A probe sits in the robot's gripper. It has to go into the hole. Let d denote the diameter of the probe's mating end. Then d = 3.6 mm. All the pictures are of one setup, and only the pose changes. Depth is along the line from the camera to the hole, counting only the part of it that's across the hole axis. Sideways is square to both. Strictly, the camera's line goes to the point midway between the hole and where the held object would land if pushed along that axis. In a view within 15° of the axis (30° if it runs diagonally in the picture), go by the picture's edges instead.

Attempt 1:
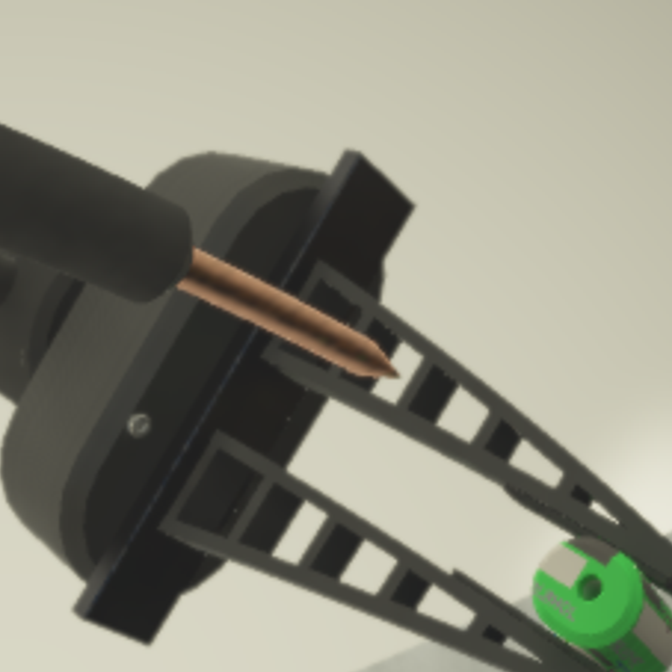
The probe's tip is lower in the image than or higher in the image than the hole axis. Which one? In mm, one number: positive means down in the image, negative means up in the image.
-1.0
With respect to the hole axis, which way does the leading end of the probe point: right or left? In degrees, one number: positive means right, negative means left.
+10
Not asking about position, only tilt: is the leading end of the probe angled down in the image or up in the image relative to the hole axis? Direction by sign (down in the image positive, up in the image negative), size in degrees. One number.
-1
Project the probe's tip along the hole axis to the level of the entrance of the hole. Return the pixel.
(604, 576)
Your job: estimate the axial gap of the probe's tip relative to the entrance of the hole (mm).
64.1 mm

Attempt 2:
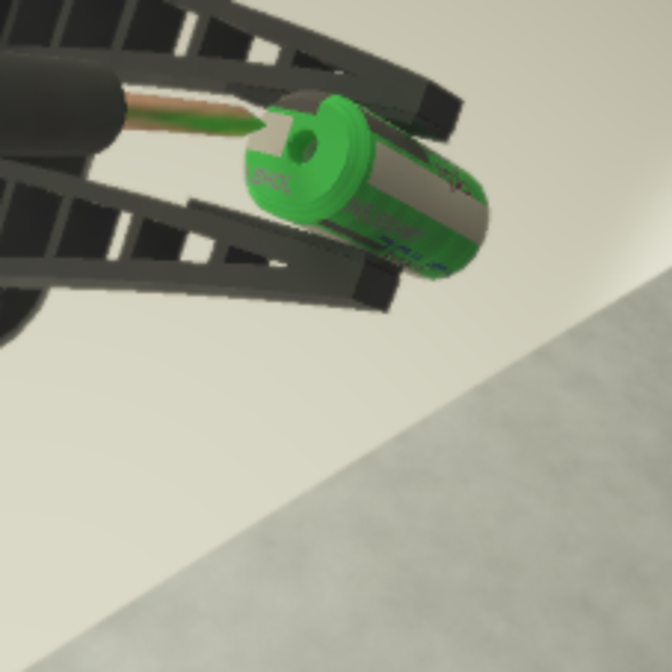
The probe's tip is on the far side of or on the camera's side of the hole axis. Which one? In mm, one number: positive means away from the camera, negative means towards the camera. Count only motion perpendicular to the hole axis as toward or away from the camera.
+5.0
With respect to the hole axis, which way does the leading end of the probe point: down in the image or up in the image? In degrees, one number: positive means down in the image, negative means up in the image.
-10
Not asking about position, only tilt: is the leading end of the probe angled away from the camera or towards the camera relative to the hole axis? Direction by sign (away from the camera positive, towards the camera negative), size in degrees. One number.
+19
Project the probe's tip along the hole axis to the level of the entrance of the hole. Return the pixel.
(274, 129)
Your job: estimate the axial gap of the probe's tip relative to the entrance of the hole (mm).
1.6 mm

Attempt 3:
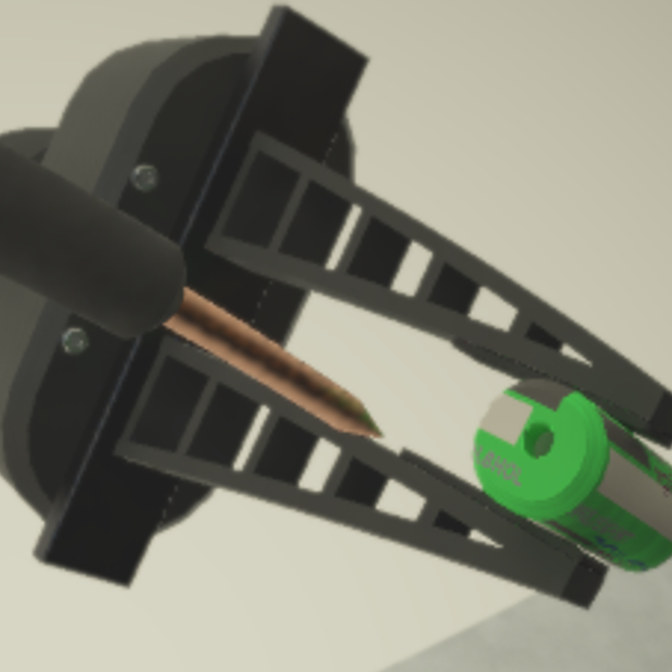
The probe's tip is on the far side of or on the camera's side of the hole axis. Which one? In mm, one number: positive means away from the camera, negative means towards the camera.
+0.2
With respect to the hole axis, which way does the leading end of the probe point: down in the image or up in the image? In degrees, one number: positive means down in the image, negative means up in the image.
+6
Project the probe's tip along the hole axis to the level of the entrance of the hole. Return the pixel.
(504, 499)
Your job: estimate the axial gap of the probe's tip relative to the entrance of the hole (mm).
22.1 mm

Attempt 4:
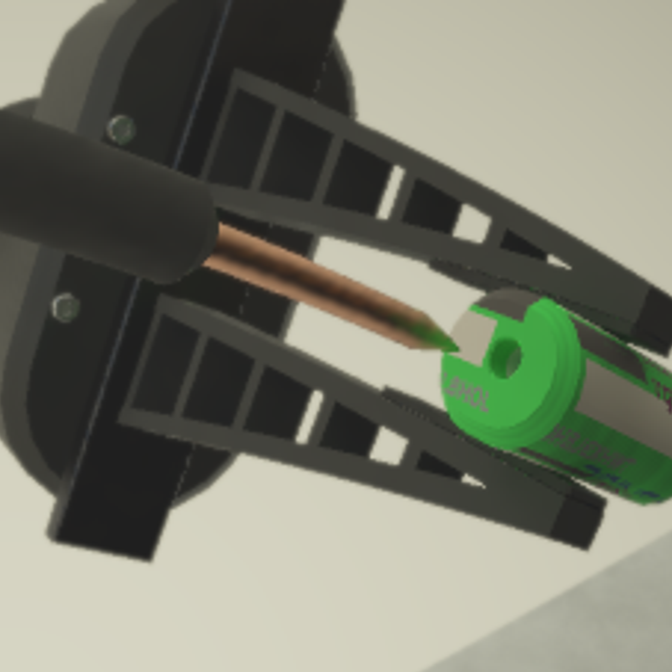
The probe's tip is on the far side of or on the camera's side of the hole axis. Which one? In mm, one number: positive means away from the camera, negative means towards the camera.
+0.7
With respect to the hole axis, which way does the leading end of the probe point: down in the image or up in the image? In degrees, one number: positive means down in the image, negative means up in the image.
+1
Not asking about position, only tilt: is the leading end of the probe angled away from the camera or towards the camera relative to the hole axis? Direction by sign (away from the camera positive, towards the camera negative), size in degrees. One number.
-2
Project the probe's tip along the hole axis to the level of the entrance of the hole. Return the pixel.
(495, 366)
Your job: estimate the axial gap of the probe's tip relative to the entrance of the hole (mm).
5.3 mm
